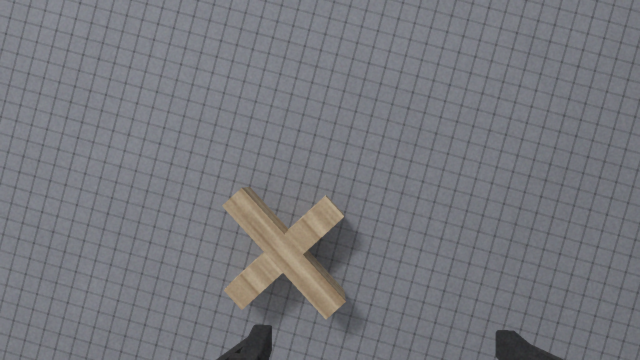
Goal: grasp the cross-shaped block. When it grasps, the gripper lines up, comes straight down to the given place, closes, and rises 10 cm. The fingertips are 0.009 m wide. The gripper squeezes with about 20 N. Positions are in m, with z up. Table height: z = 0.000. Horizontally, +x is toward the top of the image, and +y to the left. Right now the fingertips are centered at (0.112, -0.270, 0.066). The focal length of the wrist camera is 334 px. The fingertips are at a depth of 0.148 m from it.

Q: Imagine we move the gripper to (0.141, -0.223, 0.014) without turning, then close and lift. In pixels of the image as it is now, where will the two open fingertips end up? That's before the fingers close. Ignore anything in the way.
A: (208, 247) and (372, 250)

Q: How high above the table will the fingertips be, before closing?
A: 0.014 m

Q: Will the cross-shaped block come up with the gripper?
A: Yes

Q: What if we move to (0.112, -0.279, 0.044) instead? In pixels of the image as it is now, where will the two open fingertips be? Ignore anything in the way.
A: (296, 317) and (491, 322)

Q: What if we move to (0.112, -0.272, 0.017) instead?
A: (289, 298) and (456, 302)
